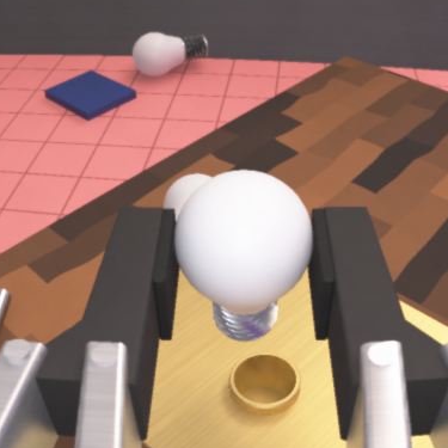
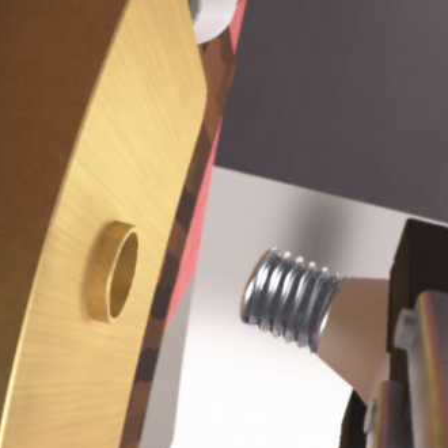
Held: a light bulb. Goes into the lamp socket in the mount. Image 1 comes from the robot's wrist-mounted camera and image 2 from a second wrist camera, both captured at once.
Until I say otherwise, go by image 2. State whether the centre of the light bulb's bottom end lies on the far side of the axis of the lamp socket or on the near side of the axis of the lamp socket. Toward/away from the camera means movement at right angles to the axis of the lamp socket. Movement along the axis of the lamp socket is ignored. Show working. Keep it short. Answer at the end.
Image 2: leading end at (257, 285), lamp socket at (124, 275)
Image 1: leading end at (245, 314), lamp socket at (265, 378)
Let g be the gap along the axis, d the offset away from image 2's camera, and s the offset downward in image 2
s ≈ -4.7 mm
In image 2 it looks 26.3 mm out along the axis: 0.97 g + 0.24 d = 26.3
In image 1 it looks -5.9 mm across the axis (right is positive): 0.57 d + 0.82 s = -5.9
Solving: g = 28.0 mm, d = -3.6 mm
Answer: near side

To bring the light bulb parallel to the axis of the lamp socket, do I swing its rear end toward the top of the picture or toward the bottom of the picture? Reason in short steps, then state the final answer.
Leading end at (257, 285)
20 mm back along its center line: (349, 323)
If it were straight, that would be at (354, 308)
The difference has a component of 16.0 px toward the bottom of the picture
At about 5.05 px/mm, that's 16.0 / 5.05 = 3.2 mm
Its rear end leans asin(3.2 / 20) = 9° that way, so its leading end points toward the top of the picture
Answer: up

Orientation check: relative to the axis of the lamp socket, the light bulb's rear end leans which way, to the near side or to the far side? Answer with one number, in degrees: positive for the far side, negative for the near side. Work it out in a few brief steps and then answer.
If it were straight, the light bulb would be seen about 87° from end-on
It's seen about 74° from end-on
Its rear end leans 87 - 74 = 13° to the near side, so its leading end points to the far side
Answer: -13

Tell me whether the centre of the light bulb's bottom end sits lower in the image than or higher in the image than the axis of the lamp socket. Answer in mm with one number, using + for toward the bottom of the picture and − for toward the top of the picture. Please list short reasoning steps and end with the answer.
Leading end at (257, 285), lamp socket at (124, 275)
Gap along the axis ≈ 28.0 mm
Pushed straight in, it lands at (125, 251)
Its miss has a component of 23.0 px toward the top of the picture
Scale that way ≈ 4.89 px/mm
Offset = 23.0 / 4.89 = 4.7 mm
Answer: -4.7
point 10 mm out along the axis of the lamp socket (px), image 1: (265, 357)
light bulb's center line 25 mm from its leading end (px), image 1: (244, 265)
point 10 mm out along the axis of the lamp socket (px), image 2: (169, 286)
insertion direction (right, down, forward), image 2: [-0.96, -0.24, -0.13]
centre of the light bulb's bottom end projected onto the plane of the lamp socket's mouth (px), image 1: (244, 378)
